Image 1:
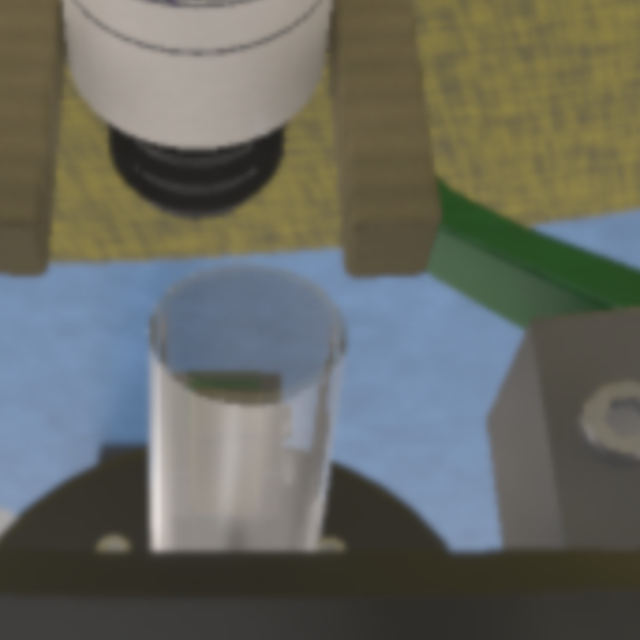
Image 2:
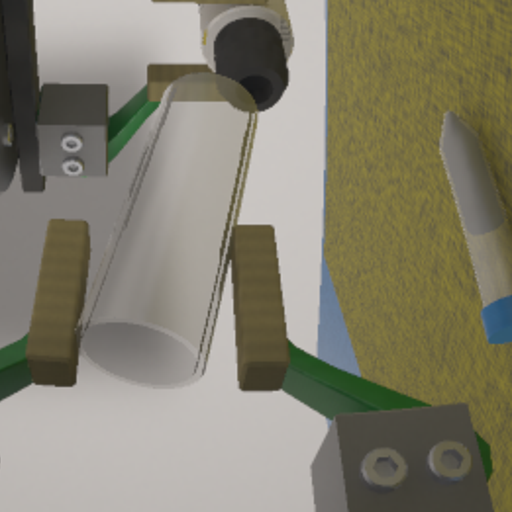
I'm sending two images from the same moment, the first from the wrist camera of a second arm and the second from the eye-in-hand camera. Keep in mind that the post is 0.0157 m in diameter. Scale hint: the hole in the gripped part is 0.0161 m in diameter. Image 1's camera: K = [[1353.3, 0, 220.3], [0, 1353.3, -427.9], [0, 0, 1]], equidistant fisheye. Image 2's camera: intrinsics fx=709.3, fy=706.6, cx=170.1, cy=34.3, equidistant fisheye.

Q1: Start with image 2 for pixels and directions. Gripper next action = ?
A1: Tilt the gripped part's tail end 12° right, pivoting on its leading end. Move the gripped part 9 mm right and 6 mm away from the camera. Then guide it straight on.

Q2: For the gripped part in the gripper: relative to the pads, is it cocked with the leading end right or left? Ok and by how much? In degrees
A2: right, 12°

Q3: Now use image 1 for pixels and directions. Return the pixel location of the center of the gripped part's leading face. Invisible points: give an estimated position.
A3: [248, 329]

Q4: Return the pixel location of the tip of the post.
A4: [196, 165]

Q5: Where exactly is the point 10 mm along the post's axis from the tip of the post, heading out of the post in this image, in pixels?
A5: [196, 225]

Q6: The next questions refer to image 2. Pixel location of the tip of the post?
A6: [254, 90]

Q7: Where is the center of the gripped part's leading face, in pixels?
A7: [209, 111]

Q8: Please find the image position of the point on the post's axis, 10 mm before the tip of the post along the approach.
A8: [258, 121]

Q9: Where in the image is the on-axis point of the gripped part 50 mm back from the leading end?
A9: [144, 336]

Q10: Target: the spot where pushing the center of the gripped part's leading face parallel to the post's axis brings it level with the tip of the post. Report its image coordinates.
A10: [207, 69]

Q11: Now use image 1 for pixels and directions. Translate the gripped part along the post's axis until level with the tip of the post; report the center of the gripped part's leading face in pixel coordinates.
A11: [252, 256]
